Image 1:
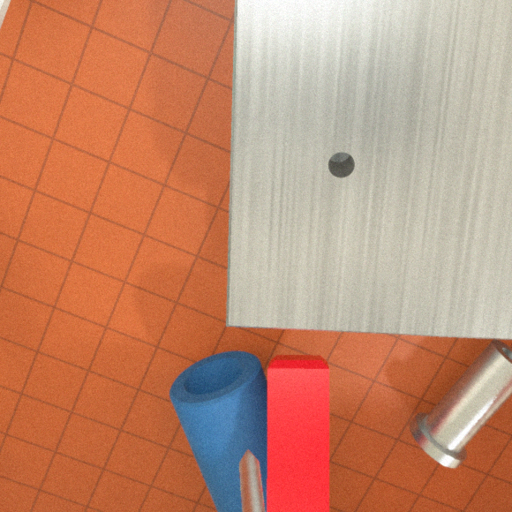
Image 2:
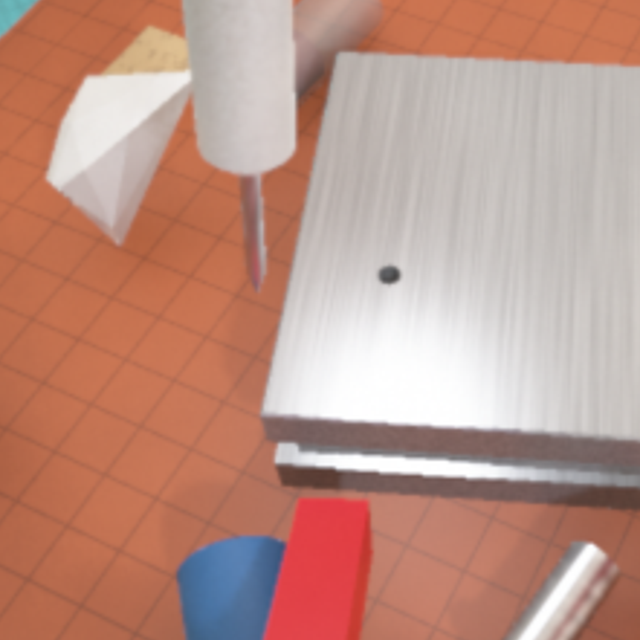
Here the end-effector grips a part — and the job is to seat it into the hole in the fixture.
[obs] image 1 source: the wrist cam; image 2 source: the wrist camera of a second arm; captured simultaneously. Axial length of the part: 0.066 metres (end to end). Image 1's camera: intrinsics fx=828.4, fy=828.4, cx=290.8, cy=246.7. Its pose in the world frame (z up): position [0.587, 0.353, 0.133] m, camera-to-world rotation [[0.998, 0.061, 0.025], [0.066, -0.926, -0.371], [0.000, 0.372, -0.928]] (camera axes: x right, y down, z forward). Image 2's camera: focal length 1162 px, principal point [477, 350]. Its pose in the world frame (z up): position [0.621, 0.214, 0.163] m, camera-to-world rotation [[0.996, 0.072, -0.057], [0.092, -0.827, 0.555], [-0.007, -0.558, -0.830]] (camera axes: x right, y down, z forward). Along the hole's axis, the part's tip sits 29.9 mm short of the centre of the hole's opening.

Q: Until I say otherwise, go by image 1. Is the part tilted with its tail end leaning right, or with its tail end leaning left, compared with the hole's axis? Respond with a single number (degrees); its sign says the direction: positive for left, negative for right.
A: -6
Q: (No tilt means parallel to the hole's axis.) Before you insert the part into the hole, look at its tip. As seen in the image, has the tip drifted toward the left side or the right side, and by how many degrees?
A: The left side, 6 degrees
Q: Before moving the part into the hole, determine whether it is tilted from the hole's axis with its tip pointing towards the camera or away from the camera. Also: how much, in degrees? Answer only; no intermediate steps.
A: away, 8°
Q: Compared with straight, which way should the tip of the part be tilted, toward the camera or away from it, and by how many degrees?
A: Toward the camera, 8°
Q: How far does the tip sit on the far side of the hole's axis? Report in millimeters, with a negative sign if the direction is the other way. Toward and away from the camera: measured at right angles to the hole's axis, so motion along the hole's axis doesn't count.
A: 25.5
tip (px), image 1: [247, 450]
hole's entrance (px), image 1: [341, 165]
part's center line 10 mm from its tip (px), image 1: [252, 495]
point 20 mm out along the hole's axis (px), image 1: [351, 213]
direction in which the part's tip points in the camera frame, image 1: [-0.10, -0.23, 0.97]
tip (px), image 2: [257, 291]
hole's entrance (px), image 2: [389, 275]
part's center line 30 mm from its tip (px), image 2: [242, 80]
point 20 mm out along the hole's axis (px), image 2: [379, 186]
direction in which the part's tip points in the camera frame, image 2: [-0.09, 0.67, 0.74]
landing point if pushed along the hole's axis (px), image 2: [292, 418]
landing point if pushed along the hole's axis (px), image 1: [257, 331]
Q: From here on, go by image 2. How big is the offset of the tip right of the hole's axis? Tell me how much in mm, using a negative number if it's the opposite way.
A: -17.8
